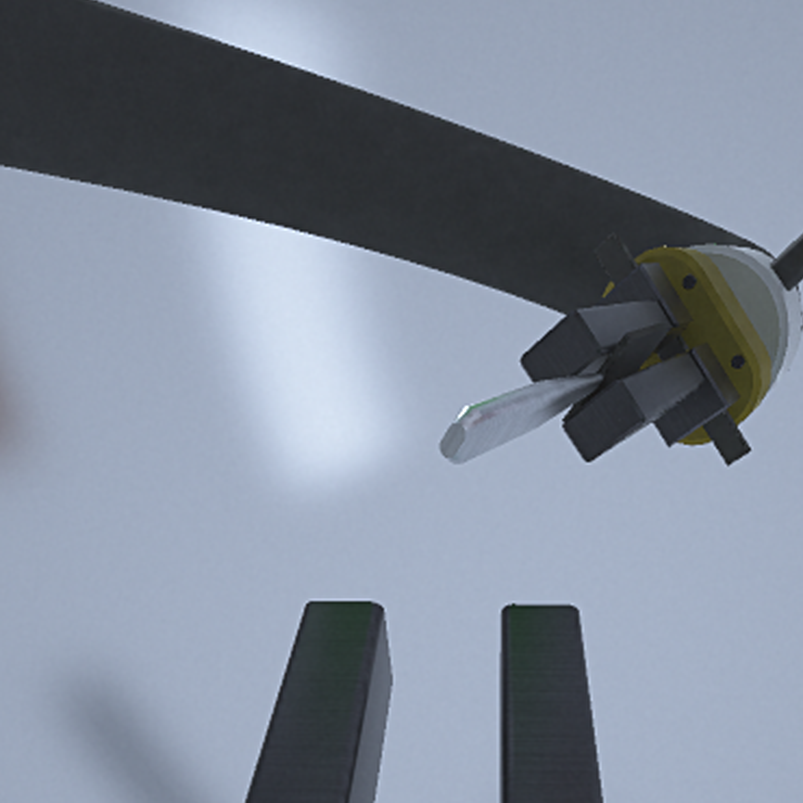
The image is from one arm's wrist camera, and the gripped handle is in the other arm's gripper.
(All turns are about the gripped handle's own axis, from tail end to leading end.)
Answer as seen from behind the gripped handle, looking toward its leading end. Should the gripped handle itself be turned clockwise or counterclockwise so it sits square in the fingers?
counterclockwise
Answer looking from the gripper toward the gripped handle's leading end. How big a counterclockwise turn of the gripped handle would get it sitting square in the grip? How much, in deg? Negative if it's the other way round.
14
